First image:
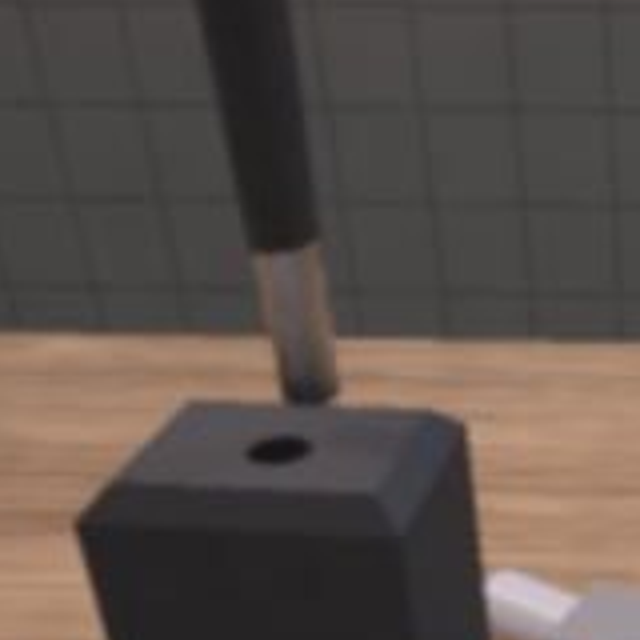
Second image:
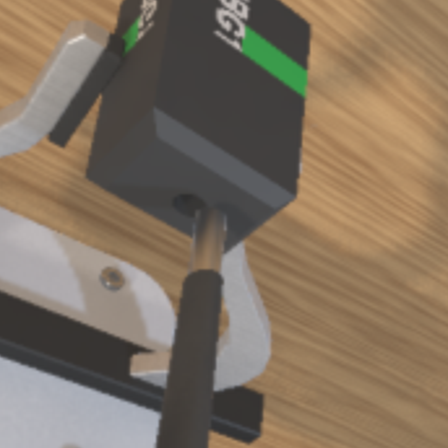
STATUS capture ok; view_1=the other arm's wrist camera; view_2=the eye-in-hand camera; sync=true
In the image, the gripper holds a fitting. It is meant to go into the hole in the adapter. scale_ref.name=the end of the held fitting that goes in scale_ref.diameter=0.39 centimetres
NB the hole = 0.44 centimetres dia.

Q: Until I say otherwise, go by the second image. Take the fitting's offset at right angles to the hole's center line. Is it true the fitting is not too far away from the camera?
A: Yes
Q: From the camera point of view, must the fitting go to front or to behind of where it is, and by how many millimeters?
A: To behind, 2 mm
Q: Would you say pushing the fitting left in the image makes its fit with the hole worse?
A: No
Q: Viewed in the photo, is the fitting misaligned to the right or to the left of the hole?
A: Right
